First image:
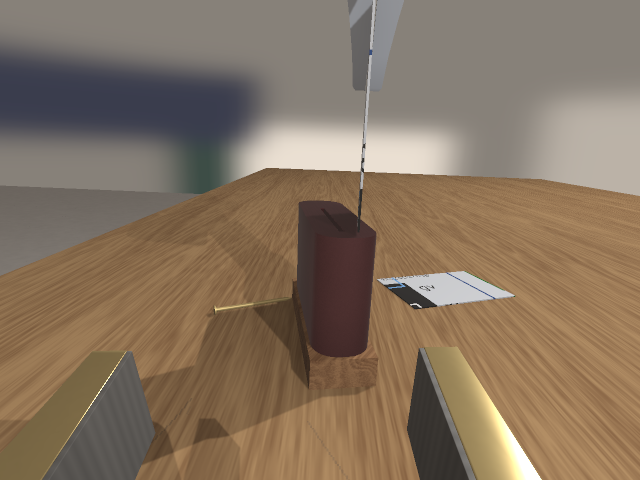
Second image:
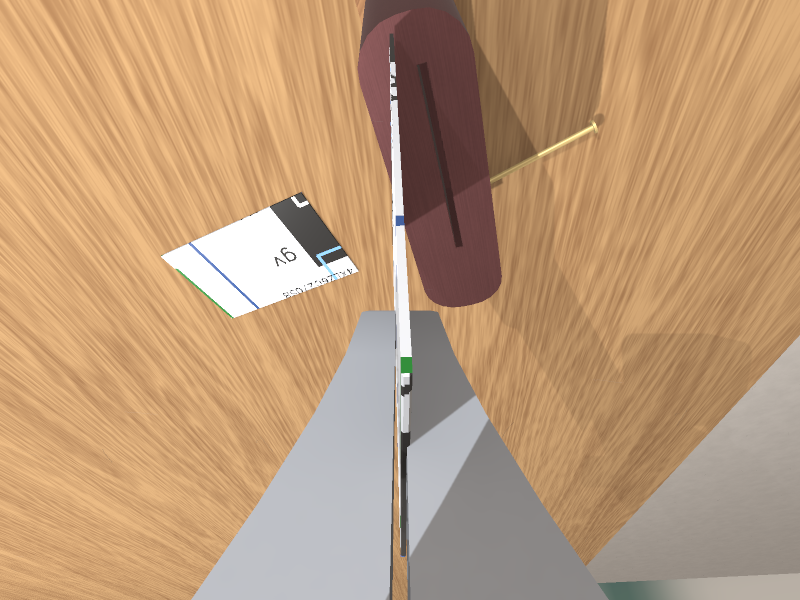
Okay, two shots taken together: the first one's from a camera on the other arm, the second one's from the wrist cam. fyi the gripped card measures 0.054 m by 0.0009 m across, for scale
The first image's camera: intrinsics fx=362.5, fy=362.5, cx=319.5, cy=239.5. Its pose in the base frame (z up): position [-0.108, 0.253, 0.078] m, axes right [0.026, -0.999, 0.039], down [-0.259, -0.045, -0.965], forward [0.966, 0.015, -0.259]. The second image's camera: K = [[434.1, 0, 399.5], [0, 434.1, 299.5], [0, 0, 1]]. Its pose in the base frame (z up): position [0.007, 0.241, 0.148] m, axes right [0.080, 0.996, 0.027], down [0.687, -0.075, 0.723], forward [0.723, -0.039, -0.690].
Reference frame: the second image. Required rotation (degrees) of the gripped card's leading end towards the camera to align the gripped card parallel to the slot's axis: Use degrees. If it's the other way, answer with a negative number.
0
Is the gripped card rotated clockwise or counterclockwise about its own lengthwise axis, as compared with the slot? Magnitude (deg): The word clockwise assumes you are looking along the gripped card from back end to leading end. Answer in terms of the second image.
Clockwise, 15°
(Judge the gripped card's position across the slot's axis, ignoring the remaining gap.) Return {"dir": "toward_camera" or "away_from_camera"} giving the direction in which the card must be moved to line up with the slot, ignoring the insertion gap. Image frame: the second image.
{"dir": "away_from_camera"}
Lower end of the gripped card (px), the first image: [358, 219]
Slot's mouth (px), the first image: [330, 218]
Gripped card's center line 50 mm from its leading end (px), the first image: [366, 108]
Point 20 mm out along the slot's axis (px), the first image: [332, 177]
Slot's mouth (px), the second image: [443, 170]
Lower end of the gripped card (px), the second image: [392, 152]
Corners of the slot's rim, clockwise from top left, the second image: [417, 66], [426, 64], [462, 245], [456, 247]
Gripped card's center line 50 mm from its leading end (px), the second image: [397, 289]
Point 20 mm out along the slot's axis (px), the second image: [451, 214]
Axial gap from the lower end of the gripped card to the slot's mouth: 1.4 mm
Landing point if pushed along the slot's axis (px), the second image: [392, 149]
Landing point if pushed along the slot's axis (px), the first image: [358, 222]
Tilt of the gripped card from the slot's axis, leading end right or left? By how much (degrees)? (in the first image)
0°
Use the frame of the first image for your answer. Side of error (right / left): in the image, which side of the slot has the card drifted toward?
Right
